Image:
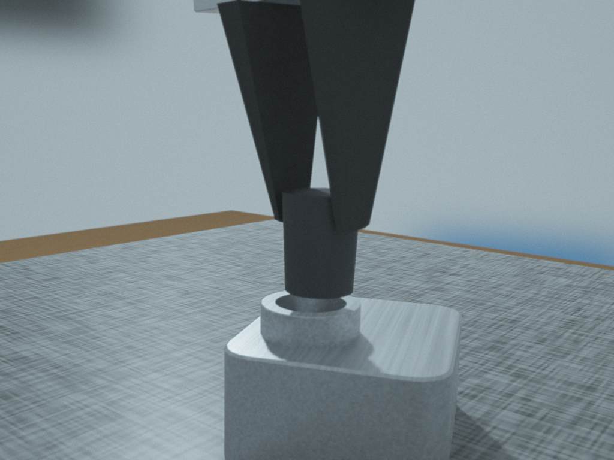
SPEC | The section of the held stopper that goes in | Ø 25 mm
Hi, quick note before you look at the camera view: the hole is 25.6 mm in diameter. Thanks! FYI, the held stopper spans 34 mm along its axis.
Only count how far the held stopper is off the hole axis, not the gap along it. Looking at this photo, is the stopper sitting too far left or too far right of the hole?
It's sitting too far right.

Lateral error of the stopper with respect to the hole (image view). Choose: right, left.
Right

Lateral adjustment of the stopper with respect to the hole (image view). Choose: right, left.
Left

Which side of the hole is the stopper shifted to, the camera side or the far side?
The camera side, 6.4 mm.

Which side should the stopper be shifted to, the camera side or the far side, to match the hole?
The far side, 6.4 mm.

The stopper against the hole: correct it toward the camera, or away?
away
